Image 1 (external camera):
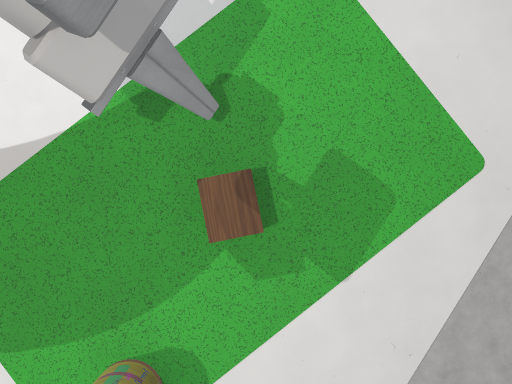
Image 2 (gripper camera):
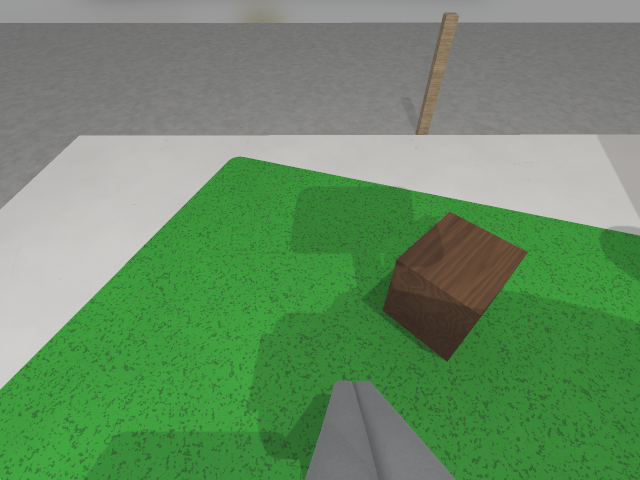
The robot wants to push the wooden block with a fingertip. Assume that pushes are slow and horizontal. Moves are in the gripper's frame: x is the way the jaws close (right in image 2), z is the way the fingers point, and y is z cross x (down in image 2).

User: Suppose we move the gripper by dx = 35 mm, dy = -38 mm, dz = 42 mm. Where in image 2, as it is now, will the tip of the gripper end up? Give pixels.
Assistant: (415, 272)

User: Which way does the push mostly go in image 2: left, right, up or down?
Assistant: up

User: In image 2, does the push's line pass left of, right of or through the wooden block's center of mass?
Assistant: Left of it

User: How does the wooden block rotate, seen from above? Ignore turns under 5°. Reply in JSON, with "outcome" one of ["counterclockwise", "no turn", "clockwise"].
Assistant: {"outcome": "clockwise"}

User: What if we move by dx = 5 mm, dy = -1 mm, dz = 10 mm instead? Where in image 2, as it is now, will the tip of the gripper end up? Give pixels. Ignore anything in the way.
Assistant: (363, 374)

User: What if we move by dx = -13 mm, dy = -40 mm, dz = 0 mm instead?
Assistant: (318, 284)
